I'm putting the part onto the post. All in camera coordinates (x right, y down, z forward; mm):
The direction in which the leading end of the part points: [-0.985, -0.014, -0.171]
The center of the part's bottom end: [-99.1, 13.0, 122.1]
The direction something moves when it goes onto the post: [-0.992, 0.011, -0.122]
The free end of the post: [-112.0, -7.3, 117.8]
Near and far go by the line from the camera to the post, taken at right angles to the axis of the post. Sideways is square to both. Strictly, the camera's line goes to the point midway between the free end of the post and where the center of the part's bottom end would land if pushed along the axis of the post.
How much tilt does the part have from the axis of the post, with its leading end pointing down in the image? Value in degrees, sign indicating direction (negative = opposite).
-1
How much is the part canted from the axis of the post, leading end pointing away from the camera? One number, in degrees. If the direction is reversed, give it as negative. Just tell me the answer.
-3
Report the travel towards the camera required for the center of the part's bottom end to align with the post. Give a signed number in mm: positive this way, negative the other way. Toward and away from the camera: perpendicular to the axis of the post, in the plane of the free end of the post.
3.0
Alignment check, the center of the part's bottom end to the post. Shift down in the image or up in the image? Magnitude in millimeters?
Up, 20.5 mm
